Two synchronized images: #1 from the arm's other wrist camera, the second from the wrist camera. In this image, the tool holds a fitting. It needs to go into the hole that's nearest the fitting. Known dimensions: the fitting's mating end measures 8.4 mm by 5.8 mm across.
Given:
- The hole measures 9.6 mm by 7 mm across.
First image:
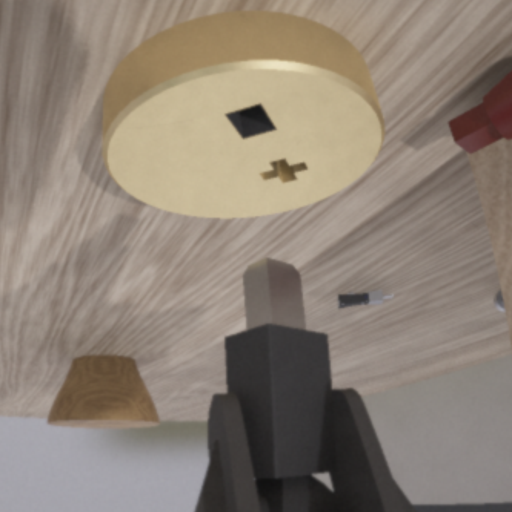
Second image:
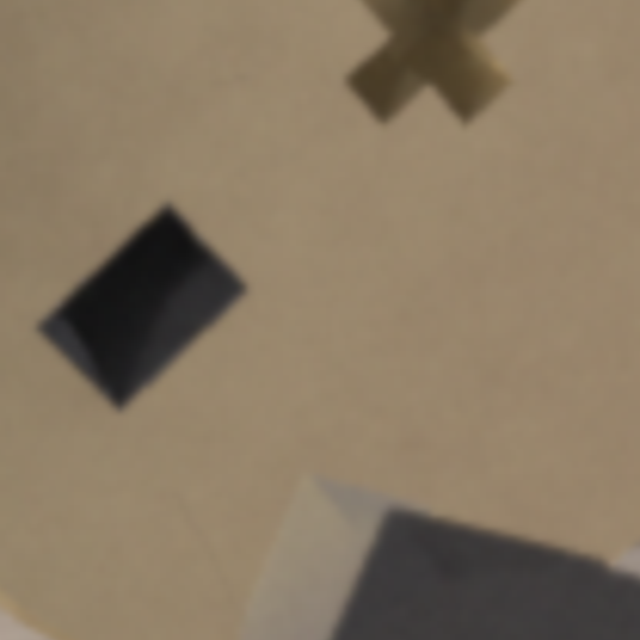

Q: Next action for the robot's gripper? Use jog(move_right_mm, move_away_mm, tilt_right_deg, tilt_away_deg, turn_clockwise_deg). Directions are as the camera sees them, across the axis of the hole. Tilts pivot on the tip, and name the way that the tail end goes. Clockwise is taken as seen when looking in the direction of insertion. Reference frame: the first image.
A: jog(-0.1, 0.2, 0, 0, 27)

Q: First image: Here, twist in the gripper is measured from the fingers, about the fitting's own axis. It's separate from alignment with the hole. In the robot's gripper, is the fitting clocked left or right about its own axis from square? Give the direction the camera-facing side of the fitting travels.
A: right
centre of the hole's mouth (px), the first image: (251, 122)
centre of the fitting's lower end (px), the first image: (270, 265)
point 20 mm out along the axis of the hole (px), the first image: (264, 214)
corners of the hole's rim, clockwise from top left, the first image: (225, 114), (260, 104), (276, 129), (243, 138)
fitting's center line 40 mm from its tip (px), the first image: (284, 505)
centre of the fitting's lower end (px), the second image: (318, 557)
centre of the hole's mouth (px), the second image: (143, 308)
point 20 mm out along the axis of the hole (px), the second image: (254, 463)
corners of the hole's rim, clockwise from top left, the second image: (38, 327), (167, 205), (246, 289), (121, 408)
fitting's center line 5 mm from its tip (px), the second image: (359, 612)
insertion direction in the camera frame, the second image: [-0.51, -0.38, 0.77]
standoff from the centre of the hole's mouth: 29.6 mm
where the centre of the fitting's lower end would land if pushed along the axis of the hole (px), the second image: (139, 308)
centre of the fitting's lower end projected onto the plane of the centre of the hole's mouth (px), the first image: (252, 121)
